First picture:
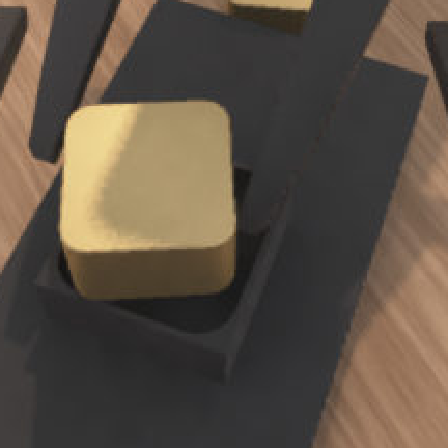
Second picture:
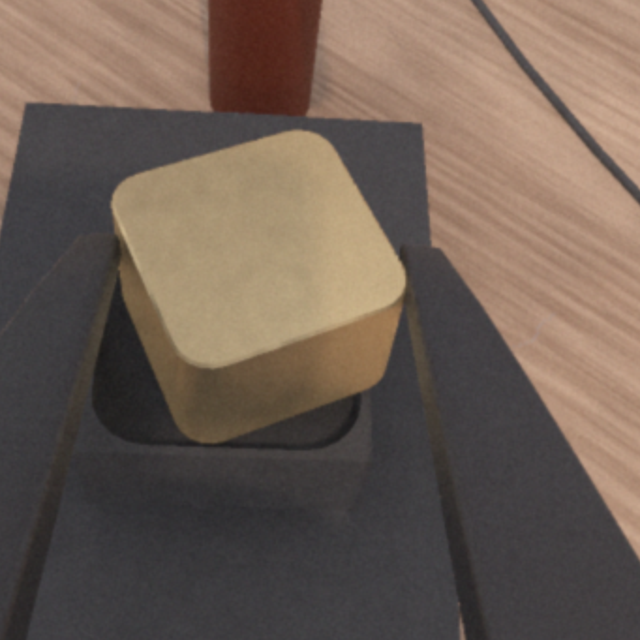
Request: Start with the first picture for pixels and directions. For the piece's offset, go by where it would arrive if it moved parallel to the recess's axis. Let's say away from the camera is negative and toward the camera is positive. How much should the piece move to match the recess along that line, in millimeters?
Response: +1 mm
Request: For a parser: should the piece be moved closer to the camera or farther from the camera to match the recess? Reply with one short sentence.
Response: It should be moved closer to the camera.
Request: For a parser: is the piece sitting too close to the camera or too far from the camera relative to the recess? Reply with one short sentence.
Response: It is too far from the camera.
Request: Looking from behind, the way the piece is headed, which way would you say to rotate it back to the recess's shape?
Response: Clockwise.
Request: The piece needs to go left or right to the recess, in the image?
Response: Right
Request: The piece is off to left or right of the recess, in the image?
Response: Left
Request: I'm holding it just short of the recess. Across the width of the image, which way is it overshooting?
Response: To the left.
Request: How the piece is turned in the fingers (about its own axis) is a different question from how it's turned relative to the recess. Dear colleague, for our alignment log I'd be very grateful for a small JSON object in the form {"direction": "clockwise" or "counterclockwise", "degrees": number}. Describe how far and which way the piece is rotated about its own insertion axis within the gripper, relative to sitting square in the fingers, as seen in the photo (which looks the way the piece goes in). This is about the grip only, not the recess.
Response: {"direction": "counterclockwise", "degrees": 24}
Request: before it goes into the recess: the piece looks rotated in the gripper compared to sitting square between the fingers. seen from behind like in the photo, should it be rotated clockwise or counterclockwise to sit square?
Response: clockwise
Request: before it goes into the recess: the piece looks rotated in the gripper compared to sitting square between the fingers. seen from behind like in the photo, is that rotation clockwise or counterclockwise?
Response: counterclockwise
